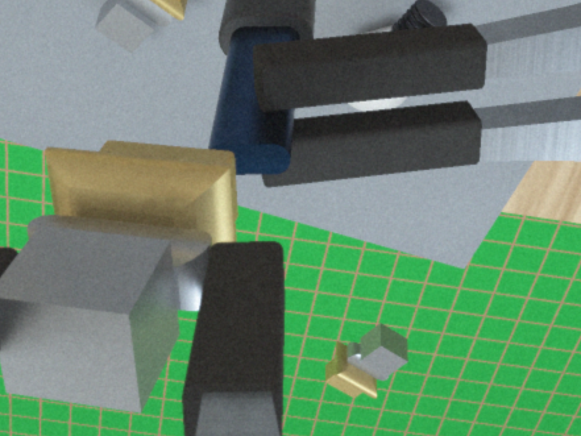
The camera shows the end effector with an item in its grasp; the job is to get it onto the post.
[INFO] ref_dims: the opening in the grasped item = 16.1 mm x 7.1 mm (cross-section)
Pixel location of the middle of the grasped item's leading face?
(172, 178)

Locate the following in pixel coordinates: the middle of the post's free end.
(248, 159)

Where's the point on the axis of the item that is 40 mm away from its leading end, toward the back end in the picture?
(79, 332)

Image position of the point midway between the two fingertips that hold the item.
(116, 276)

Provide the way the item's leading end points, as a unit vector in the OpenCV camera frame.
[0.25, -0.52, 0.82]

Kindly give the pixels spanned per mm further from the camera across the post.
4.8

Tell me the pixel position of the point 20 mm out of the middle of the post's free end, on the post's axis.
(239, 220)

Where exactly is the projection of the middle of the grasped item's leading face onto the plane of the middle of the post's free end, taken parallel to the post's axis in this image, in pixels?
(188, 115)

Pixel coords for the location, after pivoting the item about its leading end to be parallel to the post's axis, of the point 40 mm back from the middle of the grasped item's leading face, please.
(133, 336)

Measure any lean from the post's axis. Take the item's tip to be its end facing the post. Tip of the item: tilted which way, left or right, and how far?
10.4° to the right

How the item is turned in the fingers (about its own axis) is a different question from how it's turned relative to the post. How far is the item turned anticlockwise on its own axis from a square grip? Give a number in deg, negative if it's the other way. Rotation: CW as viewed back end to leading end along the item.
0.0

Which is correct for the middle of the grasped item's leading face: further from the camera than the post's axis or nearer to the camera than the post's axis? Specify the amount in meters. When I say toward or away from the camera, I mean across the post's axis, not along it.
Nearer, 0.006 m

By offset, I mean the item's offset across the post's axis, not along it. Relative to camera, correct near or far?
Far

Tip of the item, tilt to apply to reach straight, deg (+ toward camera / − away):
-2.3°

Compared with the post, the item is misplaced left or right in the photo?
Left

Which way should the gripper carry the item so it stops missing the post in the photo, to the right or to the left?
It should carry it to the right.

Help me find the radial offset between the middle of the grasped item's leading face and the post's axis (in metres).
0.014 m
